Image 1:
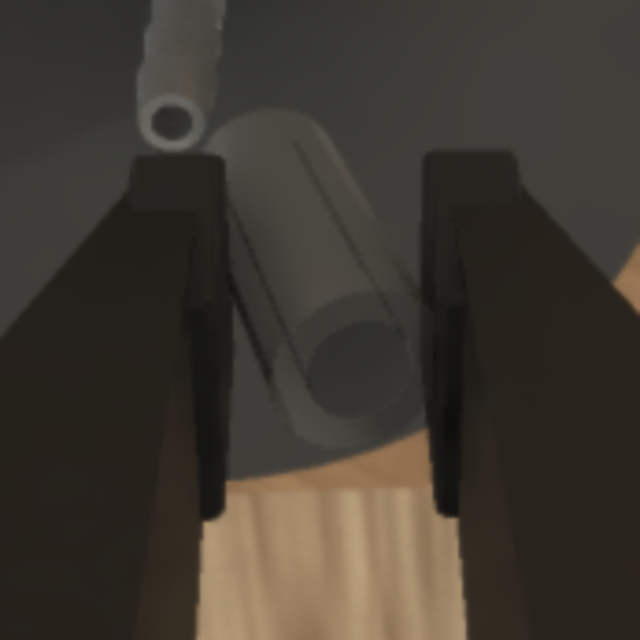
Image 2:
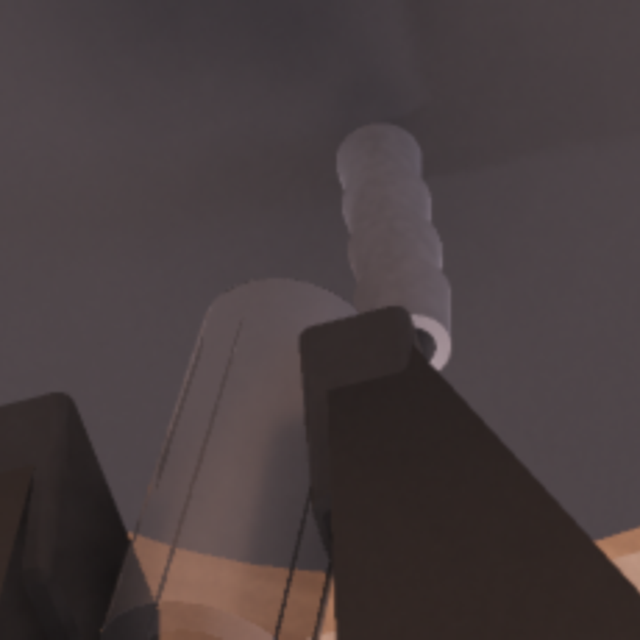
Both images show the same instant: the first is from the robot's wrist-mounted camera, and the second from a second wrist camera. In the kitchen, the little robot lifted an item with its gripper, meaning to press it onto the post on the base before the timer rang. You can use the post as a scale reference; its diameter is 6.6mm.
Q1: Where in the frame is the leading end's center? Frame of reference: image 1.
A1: [264, 174]

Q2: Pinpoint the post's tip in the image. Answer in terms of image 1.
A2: [171, 122]

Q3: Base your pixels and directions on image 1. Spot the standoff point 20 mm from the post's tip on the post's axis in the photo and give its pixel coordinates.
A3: [148, 293]

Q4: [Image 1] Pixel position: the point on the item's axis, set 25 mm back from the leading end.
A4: [358, 367]

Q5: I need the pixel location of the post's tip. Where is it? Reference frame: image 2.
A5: [411, 348]

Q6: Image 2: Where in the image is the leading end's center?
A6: [290, 343]

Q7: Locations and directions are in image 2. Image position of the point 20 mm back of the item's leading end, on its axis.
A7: [222, 594]

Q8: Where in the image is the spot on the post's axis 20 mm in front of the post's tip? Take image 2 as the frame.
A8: [447, 557]

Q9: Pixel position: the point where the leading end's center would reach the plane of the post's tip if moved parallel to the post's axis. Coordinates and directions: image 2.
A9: [289, 328]

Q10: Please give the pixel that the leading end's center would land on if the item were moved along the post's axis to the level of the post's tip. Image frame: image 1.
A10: [264, 161]

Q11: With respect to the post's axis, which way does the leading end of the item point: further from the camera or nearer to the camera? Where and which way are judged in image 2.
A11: nearer

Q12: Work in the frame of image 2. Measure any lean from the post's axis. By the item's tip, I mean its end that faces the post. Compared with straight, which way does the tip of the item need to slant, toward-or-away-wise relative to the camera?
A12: Away from the camera

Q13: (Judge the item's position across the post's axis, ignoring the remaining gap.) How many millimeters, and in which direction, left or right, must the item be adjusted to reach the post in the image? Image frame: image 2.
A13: 7.7 mm, right

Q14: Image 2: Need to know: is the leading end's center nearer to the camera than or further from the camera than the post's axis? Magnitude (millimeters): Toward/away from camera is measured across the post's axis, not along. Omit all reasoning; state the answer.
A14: nearer, 2.5 mm

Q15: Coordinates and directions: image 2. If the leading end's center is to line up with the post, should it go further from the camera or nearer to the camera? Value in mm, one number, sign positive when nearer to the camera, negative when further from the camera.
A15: -2.5

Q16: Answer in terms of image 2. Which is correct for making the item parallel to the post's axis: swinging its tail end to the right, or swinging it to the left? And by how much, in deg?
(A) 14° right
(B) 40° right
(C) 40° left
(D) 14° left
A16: A

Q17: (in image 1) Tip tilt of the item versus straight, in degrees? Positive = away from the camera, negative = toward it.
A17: +7°

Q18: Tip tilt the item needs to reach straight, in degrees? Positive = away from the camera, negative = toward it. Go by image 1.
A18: -7°
